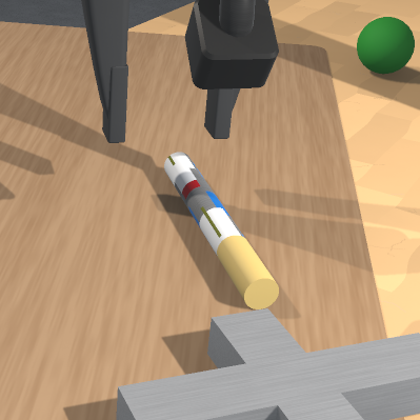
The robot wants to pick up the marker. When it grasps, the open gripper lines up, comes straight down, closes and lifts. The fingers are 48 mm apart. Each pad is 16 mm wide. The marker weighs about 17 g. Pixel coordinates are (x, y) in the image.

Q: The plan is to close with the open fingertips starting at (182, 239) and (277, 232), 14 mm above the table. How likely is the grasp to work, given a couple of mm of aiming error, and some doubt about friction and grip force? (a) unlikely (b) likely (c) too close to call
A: c
